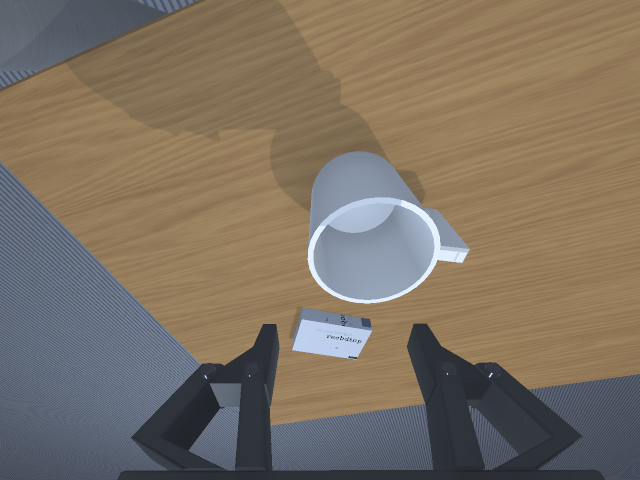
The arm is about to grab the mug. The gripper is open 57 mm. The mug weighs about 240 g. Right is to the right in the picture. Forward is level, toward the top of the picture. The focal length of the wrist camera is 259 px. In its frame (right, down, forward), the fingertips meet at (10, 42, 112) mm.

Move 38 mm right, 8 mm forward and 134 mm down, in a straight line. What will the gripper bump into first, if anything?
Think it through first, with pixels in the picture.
Path of the gripper's tip: (344, 336) to (377, 193)
Height above the table: 152 mm to 18 mm
After 61 mm, a finger hits the mug at (317, 239).
Answer: The mug

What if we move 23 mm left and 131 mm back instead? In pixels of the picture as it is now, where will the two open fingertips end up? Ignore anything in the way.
(262, 452) and (342, 451)

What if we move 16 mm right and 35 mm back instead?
(315, 380) and (427, 379)

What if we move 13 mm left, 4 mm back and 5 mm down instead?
(252, 331) and (376, 331)
